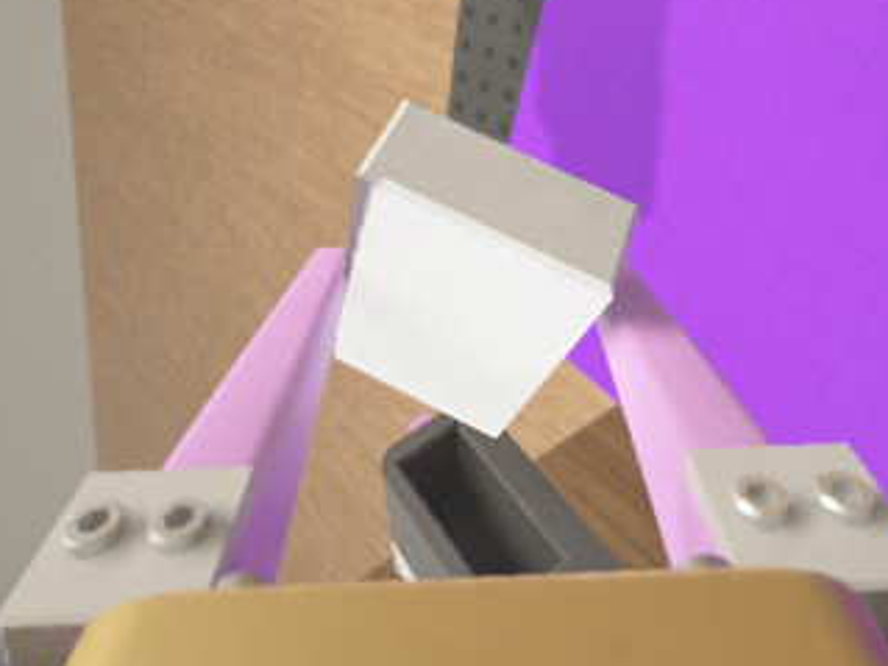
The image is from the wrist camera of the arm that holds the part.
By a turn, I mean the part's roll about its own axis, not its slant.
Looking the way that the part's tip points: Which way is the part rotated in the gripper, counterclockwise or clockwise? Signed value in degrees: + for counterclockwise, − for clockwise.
-25
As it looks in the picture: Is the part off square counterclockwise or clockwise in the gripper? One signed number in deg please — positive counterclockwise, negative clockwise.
-25
